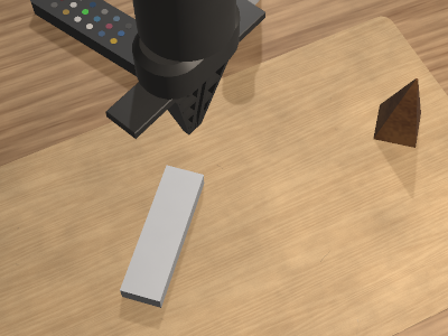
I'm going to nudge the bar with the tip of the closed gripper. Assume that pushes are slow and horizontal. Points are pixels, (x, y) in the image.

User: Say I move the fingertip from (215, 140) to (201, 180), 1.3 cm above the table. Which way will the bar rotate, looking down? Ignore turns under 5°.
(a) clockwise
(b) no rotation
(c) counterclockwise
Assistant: b
